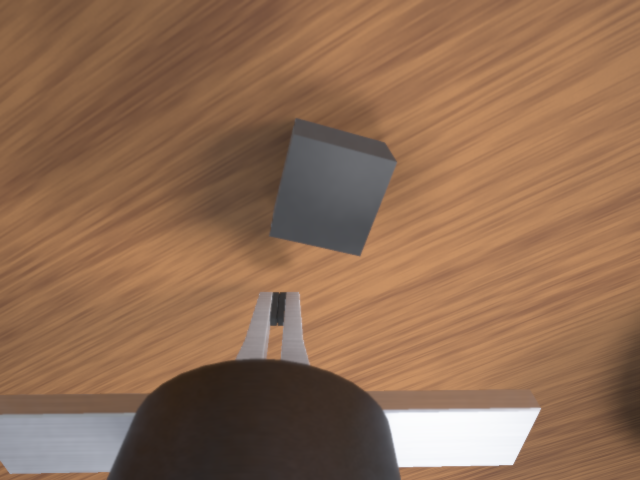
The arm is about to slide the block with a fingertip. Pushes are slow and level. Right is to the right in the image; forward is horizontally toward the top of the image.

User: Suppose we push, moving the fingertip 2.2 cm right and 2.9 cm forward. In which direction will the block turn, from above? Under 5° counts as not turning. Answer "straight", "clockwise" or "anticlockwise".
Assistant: anticlockwise
